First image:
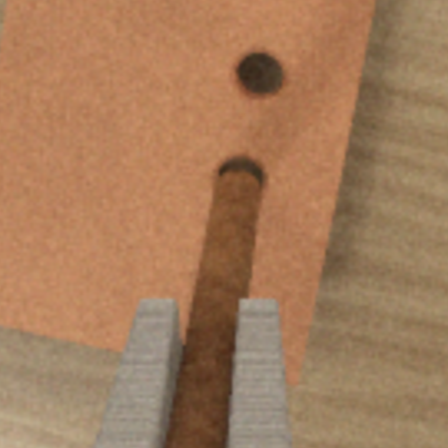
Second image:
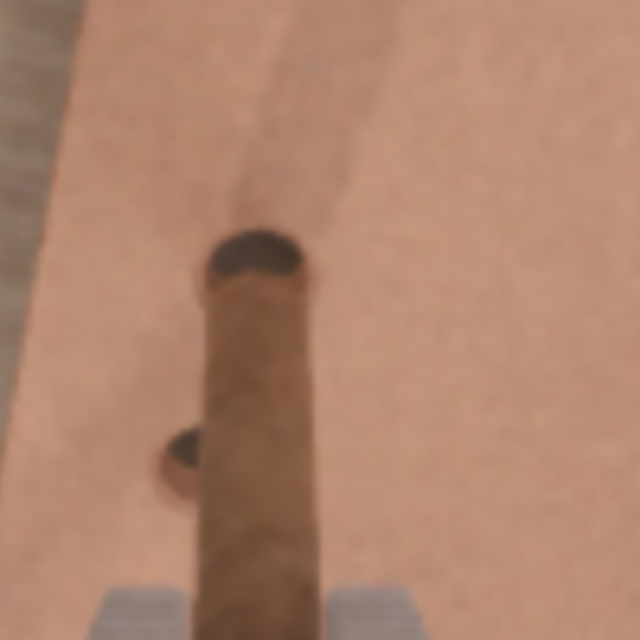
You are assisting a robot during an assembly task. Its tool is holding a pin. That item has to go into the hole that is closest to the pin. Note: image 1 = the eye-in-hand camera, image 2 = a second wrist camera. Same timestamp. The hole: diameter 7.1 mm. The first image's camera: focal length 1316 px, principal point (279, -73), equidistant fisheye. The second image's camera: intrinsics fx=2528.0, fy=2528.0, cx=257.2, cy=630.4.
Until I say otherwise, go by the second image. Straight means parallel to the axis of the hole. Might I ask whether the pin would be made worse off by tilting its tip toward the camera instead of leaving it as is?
No
